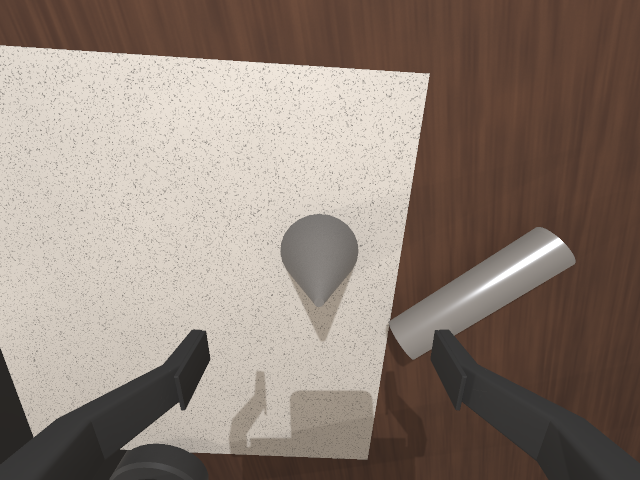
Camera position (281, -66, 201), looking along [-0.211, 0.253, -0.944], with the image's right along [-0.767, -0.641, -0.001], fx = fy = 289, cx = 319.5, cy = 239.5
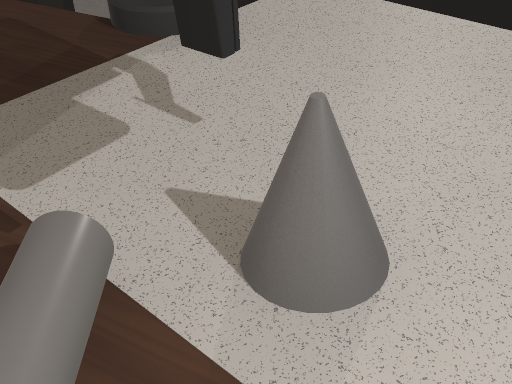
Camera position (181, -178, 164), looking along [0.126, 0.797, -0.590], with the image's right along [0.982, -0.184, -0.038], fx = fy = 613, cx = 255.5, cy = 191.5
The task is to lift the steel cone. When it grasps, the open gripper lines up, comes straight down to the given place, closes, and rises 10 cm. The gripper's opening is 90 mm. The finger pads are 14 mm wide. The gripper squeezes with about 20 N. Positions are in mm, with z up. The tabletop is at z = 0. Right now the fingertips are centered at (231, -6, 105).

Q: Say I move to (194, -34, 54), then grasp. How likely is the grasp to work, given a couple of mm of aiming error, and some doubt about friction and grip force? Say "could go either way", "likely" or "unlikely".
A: unlikely

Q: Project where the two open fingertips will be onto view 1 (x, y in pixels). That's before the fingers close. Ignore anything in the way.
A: (322, 289) and (479, 289)
